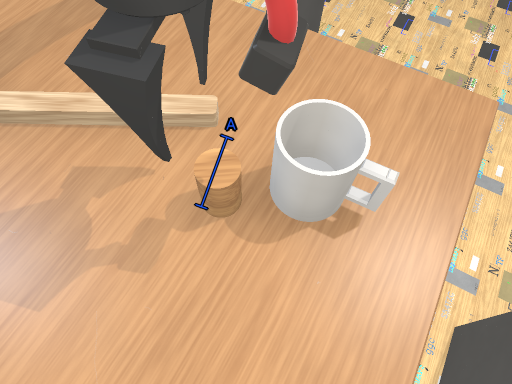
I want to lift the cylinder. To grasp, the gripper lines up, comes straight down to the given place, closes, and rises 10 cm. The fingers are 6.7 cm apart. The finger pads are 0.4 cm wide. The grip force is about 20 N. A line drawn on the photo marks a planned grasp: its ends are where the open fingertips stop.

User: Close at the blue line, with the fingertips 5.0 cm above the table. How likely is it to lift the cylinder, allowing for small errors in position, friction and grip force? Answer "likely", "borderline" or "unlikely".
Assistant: likely
